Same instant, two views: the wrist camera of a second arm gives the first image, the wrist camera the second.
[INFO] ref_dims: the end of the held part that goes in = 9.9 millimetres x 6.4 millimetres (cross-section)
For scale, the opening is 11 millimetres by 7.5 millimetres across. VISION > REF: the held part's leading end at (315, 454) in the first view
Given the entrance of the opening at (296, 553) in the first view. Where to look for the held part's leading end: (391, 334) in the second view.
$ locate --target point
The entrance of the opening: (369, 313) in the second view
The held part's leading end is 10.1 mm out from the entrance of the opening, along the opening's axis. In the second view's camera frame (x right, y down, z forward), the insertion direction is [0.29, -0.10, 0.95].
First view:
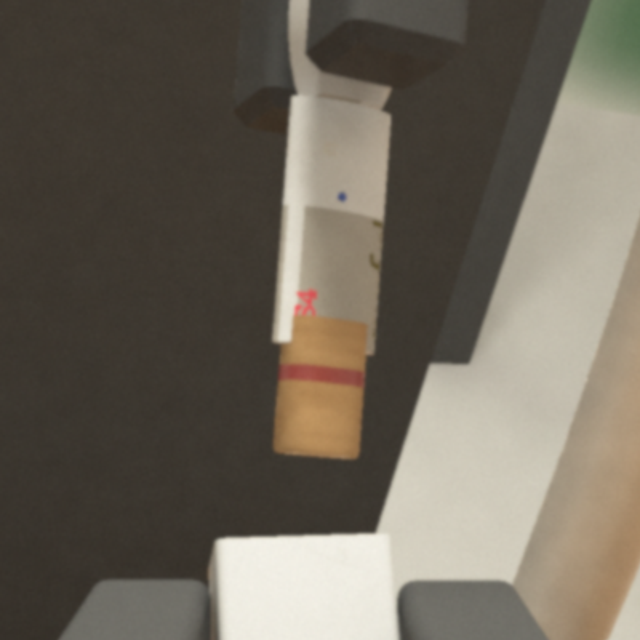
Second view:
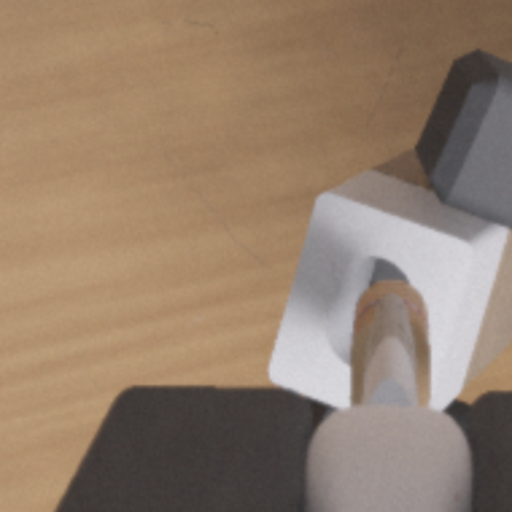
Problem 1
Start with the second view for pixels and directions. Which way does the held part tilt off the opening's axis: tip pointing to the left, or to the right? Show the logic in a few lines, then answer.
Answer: Tip at (391, 334)
30 mm back along its center line: (389, 428)
If it were straight, that would be at (268, 430)
The difference has a component of 115.5 px to the right
At about 13.1 px/mm, that's 115.5 / 13.1 = 8.8 mm
Its rear end leans asin(8.8 / 30) = 17° that way, so its tip points to the left
So: Left
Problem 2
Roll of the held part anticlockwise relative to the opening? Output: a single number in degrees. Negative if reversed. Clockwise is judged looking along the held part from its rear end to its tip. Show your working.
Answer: Across its tip, its midline runs from (355, 334) to (426, 335)
Matched to the opening, that would run from (357, 324) to (424, 344)
So it's rolled about 16° anticlockwise
So: 16
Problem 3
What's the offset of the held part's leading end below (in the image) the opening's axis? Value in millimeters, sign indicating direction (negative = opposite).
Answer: -0.8
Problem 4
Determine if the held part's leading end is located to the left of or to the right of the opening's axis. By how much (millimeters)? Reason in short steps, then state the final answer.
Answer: Tip at (391, 334), opening at (369, 313)
Gap along the axis ≈ 10.1 mm
Pushed straight in, it lands at (423, 309)
Its miss has a component of 54.8 px to the right
Scale that way ≈ 10.44 px/mm
Offset = 54.8 / 10.44 = 5.2 mm
So: 5.2 mm right
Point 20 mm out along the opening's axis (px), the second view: (295, 367)
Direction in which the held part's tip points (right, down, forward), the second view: [0.00, -0.09, 1.00]
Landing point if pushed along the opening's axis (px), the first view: (321, 542)
